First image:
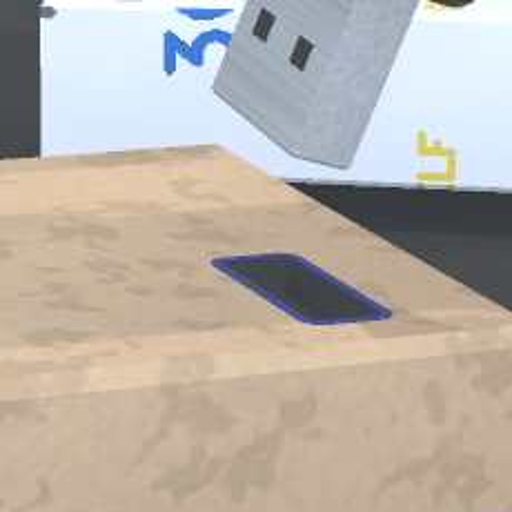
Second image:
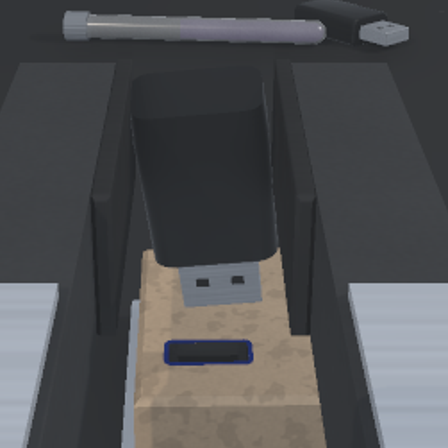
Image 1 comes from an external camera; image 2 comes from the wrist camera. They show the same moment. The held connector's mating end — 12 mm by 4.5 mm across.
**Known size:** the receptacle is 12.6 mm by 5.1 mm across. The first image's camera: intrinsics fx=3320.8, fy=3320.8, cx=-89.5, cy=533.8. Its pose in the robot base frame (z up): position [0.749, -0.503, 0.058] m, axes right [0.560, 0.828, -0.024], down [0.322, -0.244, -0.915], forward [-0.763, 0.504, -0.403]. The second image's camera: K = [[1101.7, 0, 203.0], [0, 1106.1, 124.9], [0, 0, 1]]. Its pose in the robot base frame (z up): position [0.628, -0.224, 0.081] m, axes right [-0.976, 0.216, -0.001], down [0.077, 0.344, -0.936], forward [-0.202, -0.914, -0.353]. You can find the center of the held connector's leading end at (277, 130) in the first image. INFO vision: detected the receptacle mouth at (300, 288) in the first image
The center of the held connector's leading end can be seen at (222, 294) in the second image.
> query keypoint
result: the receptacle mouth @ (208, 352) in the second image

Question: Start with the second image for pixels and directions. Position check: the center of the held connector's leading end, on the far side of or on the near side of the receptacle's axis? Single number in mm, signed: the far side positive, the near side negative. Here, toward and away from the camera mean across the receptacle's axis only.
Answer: 1.4

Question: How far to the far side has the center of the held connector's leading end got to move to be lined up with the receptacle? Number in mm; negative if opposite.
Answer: -1.4

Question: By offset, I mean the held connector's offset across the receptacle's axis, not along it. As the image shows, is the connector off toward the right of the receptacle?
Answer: Yes

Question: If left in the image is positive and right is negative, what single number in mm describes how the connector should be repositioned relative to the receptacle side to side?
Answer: +2.2 mm

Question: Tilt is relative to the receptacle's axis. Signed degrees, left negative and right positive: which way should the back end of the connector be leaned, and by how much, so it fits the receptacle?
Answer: +5°

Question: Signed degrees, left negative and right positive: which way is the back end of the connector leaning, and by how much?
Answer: -5°

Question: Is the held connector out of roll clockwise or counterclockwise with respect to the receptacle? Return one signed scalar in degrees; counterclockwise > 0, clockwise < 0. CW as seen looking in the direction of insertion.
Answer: -1

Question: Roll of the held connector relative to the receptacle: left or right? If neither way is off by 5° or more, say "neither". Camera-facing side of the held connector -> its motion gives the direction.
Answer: neither

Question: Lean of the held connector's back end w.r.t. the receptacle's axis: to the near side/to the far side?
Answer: near side

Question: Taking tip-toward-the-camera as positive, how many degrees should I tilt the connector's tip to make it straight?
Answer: 17 degrees
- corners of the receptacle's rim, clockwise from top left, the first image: (219, 262), (287, 256), (384, 315), (313, 322)
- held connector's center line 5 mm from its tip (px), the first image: (307, 57)
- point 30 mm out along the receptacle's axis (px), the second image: (208, 183)
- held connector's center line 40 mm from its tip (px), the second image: (196, 96)
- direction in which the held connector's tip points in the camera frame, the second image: [0.10, 0.75, 0.66]
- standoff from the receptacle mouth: 9.9 mm
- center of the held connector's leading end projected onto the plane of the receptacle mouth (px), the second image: (222, 347)
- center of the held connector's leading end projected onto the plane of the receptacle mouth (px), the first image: (265, 279)

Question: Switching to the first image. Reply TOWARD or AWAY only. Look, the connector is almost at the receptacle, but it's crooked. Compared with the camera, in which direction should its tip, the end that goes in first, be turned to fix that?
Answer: AWAY

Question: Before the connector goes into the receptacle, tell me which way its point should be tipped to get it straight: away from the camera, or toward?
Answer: Away
